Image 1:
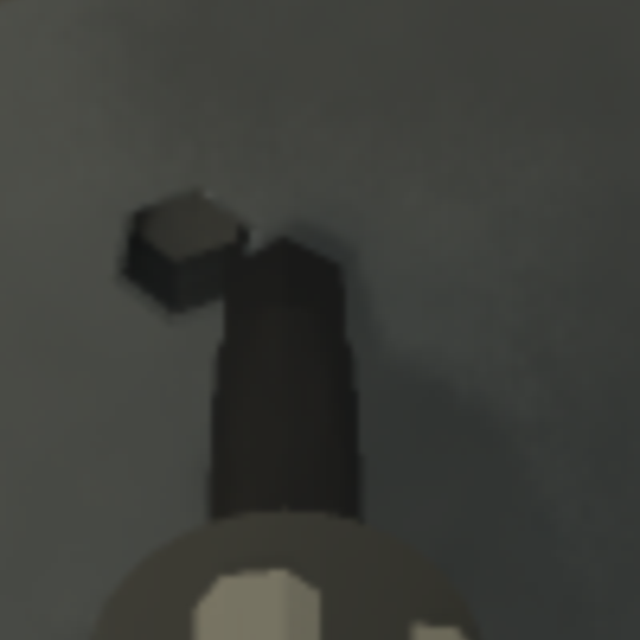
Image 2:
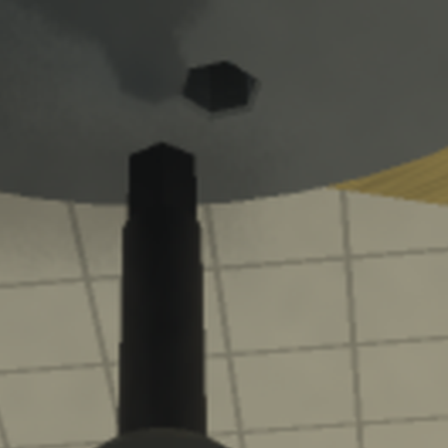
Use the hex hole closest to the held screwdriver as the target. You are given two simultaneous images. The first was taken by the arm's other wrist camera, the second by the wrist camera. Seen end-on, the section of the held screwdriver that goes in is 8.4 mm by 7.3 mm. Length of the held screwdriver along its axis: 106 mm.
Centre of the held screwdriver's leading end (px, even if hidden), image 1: [284, 293]
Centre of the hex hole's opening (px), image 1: [186, 256]
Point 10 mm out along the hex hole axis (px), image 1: [185, 316]
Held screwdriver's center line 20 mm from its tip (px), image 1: [285, 454]
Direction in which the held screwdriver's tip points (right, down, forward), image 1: [-0.01, -0.47, 0.88]
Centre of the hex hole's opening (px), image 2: [218, 90]
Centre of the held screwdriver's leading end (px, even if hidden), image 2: [162, 165]
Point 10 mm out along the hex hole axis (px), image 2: [218, 156]
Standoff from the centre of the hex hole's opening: 10.1 mm
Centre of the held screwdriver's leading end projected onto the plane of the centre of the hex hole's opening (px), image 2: [164, 98]
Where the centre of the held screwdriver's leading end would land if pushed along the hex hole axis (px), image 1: [279, 233]
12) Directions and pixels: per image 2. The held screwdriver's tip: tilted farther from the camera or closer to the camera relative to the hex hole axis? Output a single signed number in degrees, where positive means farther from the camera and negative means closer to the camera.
4
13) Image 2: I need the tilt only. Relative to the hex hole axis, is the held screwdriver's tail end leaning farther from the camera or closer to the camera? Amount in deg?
4° closer
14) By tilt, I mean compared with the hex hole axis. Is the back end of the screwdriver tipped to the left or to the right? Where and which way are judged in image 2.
right
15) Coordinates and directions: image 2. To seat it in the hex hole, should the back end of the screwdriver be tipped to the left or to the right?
left
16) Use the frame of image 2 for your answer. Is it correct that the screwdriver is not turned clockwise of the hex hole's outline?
Yes
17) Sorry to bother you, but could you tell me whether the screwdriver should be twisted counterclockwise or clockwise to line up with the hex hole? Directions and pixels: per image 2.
Clockwise
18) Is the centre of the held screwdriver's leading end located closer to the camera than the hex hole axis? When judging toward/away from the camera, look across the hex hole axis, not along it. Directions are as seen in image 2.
No
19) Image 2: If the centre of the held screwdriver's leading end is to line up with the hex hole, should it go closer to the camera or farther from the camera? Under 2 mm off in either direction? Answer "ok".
ok
